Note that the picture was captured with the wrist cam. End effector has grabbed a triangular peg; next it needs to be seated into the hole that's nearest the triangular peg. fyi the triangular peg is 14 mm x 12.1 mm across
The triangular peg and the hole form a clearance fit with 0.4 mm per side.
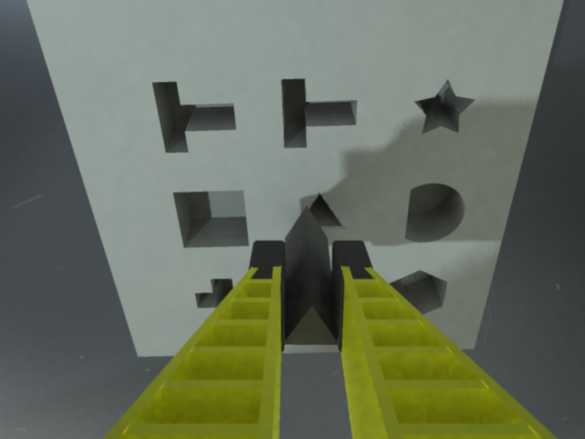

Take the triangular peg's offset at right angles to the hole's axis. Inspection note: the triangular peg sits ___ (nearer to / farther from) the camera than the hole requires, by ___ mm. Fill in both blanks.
Farther from, 0.8 mm
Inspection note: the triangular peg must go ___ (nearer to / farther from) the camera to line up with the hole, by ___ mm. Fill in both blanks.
Nearer to, 0.8 mm
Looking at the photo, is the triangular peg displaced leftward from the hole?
Yes
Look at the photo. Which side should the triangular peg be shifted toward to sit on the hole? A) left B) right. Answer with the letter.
B
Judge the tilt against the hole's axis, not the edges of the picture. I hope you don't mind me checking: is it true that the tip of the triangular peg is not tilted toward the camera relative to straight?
Yes
